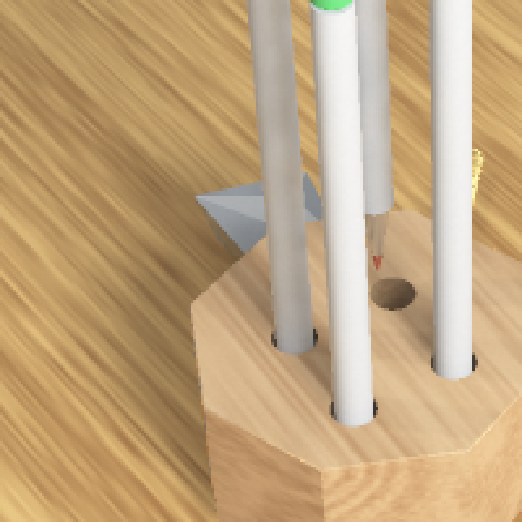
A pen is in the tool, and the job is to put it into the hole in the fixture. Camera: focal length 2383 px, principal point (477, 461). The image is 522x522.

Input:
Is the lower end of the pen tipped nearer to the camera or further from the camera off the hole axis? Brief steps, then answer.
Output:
If it were straight, the pen would be seen about 46° from end-on
It's seen about 48° from end-on
Its rear end leans 48 - 46 = 2° further from the camera, so its lower end points nearer to the camera
So: nearer
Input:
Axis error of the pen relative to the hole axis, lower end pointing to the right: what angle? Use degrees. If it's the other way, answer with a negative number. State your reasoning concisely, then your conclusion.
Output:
Lower end at (377, 269)
50 mm back along its center line: (368, 70)
If it were straight, that would be at (370, 76)
The difference has a component of 1.0 px to the left
At about 5.35 px/mm, that's 1.0 / 5.35 = 0.2 mm
Its rear end leans asin(0.2 / 50) = 0° that way
So: 0
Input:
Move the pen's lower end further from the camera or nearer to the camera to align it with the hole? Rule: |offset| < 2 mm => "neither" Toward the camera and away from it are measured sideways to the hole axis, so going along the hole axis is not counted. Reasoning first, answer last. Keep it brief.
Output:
Lower end at (377, 269), hole at (392, 293)
Gap along the axis ≈ 6.1 mm
Pushed straight in, it lands at (378, 290)
Its miss has a component of 3.5 px further from the camera
Scale that way ≈ 3.44 px/mm
Offset = 3.5 / 3.44 = 1.0 mm
So: neither
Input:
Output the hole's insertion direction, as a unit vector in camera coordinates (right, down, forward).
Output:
[0.00, 0.66, 0.75]
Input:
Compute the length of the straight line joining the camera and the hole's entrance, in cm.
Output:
48.8 cm
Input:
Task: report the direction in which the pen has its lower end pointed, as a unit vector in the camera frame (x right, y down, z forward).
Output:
[0.00, 0.69, 0.73]
